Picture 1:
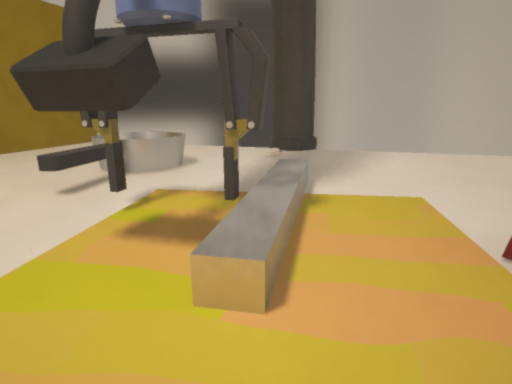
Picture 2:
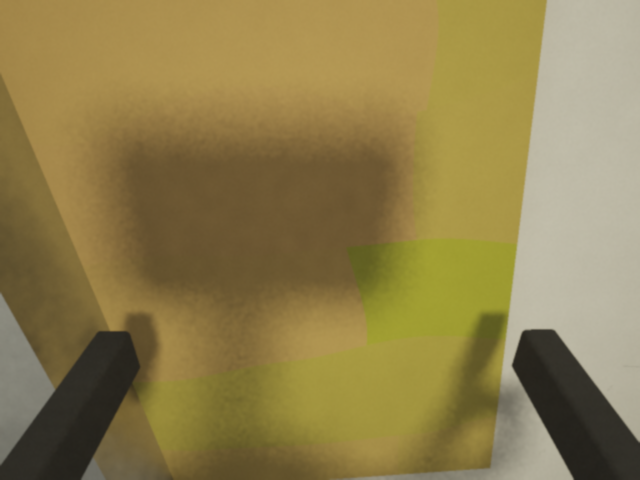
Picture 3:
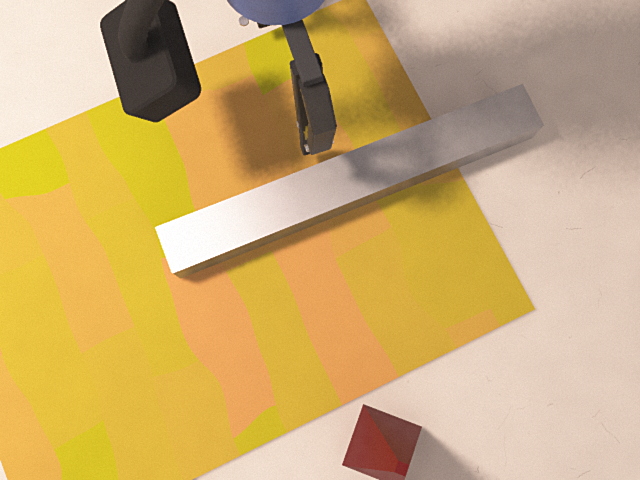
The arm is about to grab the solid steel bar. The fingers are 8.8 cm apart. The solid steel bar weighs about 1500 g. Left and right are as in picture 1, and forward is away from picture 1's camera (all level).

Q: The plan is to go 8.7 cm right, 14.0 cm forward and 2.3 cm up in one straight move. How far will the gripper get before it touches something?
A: About 2.8 cm
